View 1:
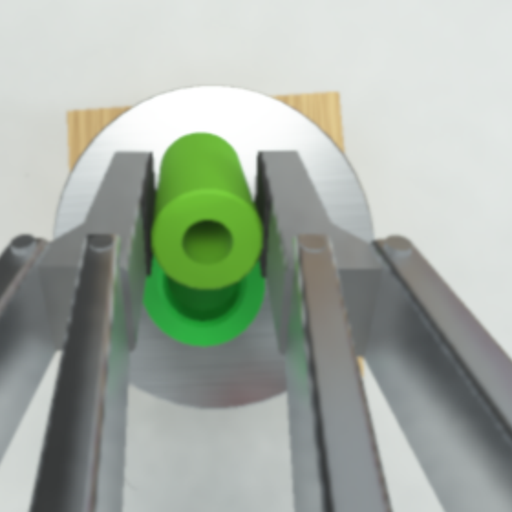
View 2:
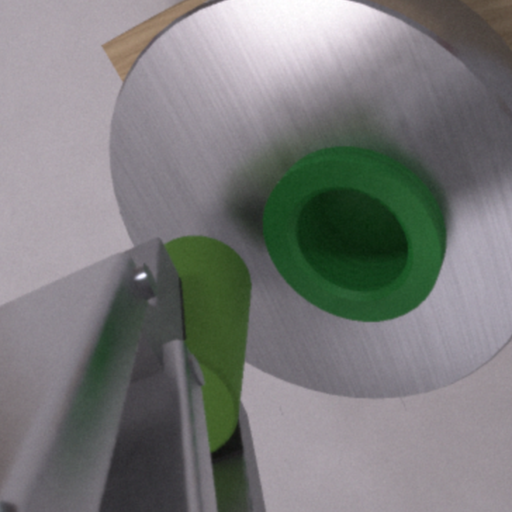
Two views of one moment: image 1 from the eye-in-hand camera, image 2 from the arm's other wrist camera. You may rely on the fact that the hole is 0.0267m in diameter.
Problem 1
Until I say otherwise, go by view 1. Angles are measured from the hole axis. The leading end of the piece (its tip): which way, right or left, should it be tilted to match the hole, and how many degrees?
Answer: Right, 2°
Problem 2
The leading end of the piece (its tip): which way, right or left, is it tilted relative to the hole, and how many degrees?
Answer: Left, 2°
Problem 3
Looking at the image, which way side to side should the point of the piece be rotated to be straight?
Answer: Right
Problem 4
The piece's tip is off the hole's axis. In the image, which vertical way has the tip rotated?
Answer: Up
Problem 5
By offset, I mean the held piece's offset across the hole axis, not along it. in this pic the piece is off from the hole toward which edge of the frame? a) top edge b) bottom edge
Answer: a
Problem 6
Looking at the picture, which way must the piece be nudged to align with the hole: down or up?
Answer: Down
